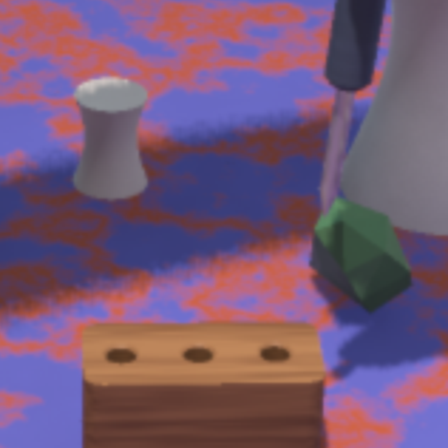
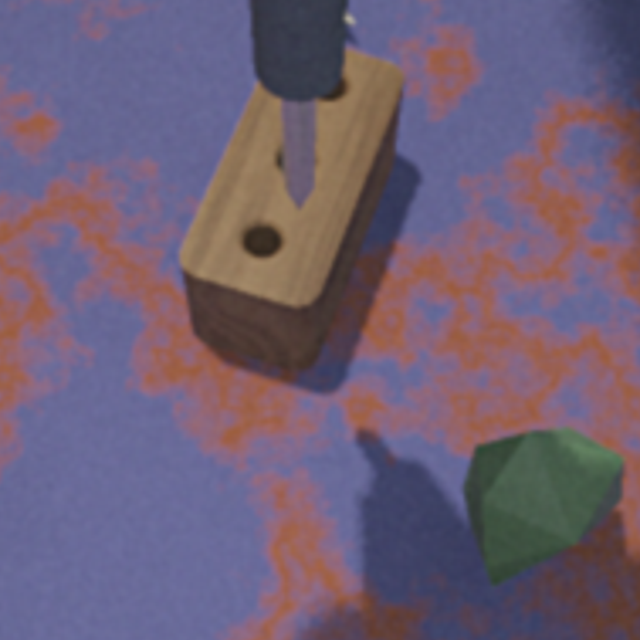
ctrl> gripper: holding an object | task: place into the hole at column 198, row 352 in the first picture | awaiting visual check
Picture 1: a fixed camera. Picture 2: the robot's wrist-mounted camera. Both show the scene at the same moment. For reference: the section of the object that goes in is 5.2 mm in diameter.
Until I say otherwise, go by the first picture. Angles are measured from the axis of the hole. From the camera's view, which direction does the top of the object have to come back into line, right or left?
Left

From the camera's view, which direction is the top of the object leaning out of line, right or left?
Right

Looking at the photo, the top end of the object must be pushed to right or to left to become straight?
left

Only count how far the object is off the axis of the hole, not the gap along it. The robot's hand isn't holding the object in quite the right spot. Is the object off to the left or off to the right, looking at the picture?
It's off to the right.

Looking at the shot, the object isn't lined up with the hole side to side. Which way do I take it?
Left

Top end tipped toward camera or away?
away

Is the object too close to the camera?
No.

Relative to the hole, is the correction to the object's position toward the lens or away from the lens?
Toward the lens

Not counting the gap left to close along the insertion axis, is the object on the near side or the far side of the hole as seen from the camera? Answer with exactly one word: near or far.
far
